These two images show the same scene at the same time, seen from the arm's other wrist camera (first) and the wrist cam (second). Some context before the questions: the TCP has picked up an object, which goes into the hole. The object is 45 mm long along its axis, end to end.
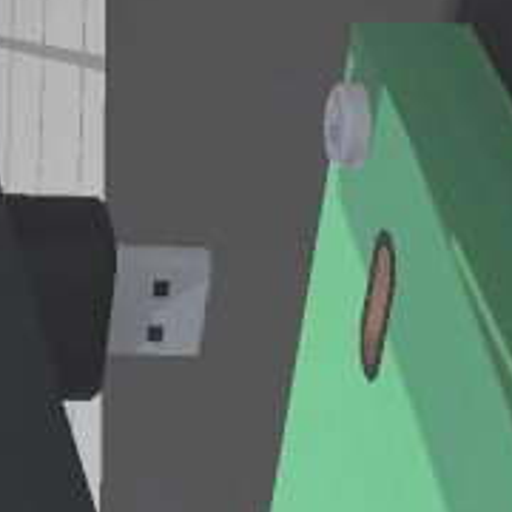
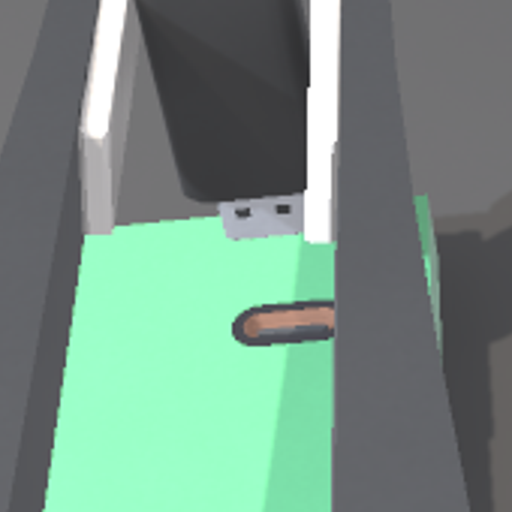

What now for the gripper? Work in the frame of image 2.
It's lined up and straight, so slide it straight in.
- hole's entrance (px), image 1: (377, 306)
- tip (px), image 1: (204, 302)
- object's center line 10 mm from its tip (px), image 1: (57, 297)
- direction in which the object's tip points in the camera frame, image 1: [1.00, 0.03, 0.02]
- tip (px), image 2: (269, 229)
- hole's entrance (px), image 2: (290, 322)
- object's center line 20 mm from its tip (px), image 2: (231, 55)
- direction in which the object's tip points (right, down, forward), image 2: [0.17, 0.82, 0.54]
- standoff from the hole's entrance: 12 mm
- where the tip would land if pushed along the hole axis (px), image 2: (290, 324)
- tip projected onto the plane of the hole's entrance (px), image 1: (378, 307)
